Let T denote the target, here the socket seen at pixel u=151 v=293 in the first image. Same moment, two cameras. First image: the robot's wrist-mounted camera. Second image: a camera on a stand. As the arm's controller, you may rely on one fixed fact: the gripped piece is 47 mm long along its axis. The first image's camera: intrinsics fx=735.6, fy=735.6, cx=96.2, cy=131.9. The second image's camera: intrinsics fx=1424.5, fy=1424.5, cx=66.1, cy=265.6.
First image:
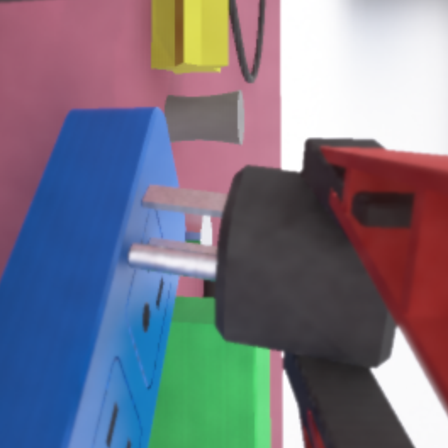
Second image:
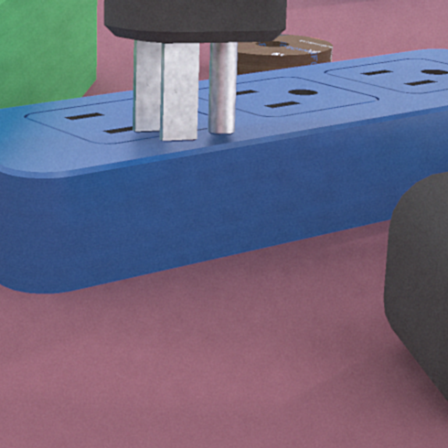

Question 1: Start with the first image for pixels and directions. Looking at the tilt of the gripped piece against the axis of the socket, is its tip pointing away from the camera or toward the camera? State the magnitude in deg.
Toward, 2 degrees
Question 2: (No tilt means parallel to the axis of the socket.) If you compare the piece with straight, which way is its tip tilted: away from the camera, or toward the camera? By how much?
Toward the camera, 2 degrees
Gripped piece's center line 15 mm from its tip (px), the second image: (192, 49)
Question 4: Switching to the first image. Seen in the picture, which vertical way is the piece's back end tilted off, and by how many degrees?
Down, 6°
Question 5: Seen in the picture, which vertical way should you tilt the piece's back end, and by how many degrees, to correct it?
Up, 6°
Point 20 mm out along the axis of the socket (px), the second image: (127, 12)
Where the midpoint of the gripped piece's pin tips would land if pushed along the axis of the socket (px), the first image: (134, 236)
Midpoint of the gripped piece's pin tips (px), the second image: (190, 135)
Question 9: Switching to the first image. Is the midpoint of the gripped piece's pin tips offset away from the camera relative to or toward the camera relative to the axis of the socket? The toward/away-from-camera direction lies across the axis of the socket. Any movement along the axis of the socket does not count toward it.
Toward
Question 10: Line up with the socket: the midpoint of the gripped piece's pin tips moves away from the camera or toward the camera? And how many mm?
Away, 15.0 mm
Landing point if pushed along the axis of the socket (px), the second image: (190, 139)
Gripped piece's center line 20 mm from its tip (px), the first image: (242, 252)
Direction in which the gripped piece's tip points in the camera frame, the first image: [-0.95, -0.10, 0.30]
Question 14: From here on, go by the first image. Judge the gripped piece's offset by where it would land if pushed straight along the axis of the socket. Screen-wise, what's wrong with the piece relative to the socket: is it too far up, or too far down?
It's too far up on the screen.
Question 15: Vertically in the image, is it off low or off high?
High
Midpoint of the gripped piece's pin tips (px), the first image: (138, 237)
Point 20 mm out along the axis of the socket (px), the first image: (247, 299)
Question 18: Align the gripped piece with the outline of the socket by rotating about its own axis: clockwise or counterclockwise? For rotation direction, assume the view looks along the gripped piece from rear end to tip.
Counterclockwise
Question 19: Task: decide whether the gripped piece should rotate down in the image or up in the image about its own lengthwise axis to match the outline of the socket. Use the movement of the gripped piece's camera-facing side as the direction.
Down
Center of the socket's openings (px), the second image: (126, 119)
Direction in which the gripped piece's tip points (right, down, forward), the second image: [-0.01, 0.98, 0.22]
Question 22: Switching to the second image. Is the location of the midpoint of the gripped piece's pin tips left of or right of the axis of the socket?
Right
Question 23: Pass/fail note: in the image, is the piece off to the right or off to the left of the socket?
Off to the right
